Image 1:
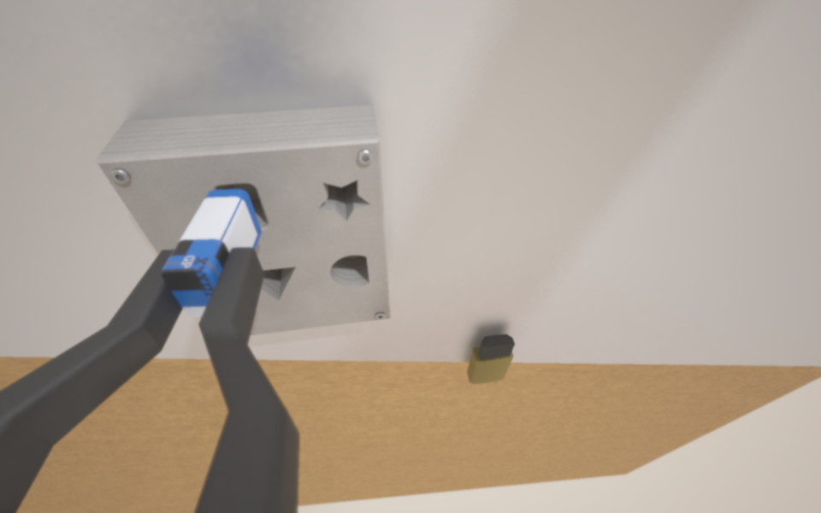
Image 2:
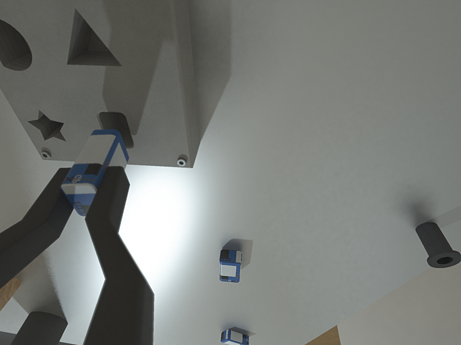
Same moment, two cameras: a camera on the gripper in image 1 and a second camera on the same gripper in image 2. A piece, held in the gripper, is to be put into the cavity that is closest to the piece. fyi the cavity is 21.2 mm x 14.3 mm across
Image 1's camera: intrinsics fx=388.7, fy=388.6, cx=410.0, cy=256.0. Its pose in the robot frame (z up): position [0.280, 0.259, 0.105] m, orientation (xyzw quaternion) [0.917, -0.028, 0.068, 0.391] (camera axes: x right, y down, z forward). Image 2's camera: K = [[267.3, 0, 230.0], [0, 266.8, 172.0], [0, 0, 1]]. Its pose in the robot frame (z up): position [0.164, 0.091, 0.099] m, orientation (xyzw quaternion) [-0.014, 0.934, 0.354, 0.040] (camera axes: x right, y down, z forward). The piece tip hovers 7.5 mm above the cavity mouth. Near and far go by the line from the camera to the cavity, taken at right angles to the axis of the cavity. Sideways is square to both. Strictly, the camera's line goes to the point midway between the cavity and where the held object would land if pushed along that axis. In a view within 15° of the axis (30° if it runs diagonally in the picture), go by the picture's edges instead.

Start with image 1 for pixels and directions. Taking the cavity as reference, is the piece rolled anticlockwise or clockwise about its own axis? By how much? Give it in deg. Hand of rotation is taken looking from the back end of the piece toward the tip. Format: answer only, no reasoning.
1° anticlockwise

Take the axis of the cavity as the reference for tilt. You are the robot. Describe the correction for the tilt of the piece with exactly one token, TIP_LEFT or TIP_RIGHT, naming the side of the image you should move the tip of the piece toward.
TIP_LEFT

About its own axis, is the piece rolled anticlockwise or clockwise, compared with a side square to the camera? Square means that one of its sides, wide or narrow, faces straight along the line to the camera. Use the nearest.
anticlockwise

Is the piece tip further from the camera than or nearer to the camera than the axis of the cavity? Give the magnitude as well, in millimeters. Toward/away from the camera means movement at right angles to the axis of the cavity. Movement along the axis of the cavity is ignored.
4 mm nearer

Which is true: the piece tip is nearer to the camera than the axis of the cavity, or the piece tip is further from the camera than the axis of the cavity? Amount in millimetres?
4 mm nearer
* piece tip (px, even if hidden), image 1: (236, 213)
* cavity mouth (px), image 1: (242, 209)
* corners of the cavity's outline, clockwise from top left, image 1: (211, 187), (253, 183), (269, 228), (231, 232)
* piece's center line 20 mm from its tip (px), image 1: (217, 252)
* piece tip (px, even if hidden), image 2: (111, 145)
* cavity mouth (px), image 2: (116, 130)
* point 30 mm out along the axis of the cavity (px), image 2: (88, 167)
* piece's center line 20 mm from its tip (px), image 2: (99, 172)
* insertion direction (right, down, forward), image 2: [0.08, -0.66, 0.75]
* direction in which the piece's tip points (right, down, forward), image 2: [-0.03, -0.69, 0.72]
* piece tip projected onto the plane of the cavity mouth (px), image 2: (117, 137)
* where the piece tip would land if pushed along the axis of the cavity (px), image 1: (239, 200)
